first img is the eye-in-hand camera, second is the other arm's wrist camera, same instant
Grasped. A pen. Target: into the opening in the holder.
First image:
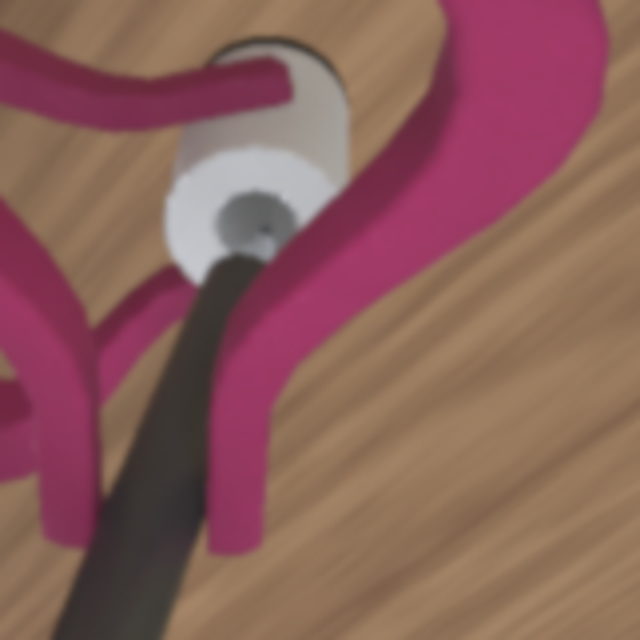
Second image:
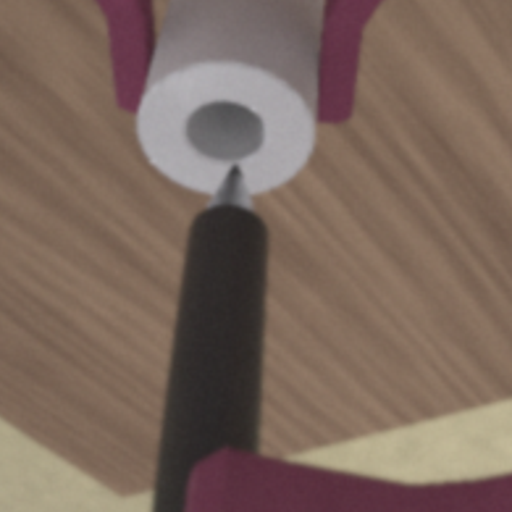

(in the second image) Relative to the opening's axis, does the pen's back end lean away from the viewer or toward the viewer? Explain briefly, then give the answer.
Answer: If it were straight, the pen would be seen about 43° from end-on
It's seen about 34° from end-on
Its back end leans 43 - 34 = 9° toward the viewer, so its leading end points away from the viewer
Answer: toward
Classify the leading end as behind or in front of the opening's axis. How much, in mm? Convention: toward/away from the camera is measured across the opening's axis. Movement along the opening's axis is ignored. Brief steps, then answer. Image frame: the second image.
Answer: The second image: leading end at (235, 166), opening at (225, 134)
The first image: leading end at (267, 228), opening at (255, 227)
Let g be the gap along the axis, d the offset away from the second image's camera, and s the offset to the right in the second image
s ≈ 2.0 mm
In the second image it looks 4.0 mm out along the axis: 0.66 g + 0.75 d - 0.01 s = 4.0
In the first image it looks 1.5 mm across the axis (right is positive): 0.99 d - 0.17 s = 1.5
Solving: g = 4.0 mm, d = 1.9 mm
Answer: behind, 1.9 mm
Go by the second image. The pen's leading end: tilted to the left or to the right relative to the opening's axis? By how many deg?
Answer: left, 1°
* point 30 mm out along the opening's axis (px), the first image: (243, 357)
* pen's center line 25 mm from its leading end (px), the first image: (224, 334)
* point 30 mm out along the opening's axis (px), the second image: (198, 313)
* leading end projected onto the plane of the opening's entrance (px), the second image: (238, 146)
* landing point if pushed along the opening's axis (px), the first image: (268, 213)
